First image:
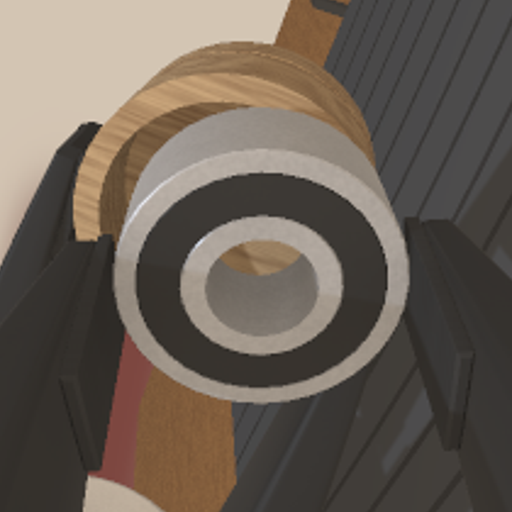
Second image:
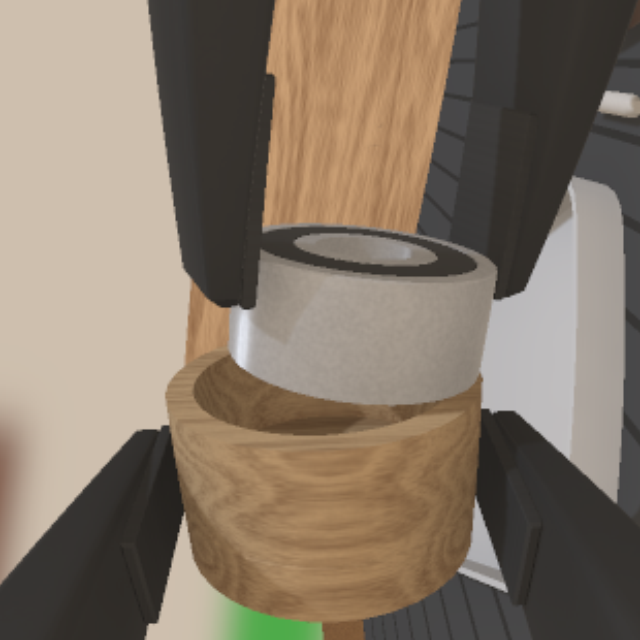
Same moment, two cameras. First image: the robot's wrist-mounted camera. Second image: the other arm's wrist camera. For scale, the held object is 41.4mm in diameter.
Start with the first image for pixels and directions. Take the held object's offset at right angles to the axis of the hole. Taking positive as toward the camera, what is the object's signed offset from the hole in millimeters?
+2.5 mm
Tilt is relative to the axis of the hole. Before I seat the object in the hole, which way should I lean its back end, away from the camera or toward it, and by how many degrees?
Toward the camera, by 2 degrees.
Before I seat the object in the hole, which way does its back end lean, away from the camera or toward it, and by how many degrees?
Away from the camera, by 2 degrees.
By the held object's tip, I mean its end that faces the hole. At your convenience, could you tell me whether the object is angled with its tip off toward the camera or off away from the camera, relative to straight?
Toward
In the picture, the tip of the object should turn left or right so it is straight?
right
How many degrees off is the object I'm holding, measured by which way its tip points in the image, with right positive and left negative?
-8°
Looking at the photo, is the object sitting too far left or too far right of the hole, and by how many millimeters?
Too far right, 5.6 mm
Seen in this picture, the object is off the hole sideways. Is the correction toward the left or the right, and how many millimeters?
Toward the left, 5.6 mm
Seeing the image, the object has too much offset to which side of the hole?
The right
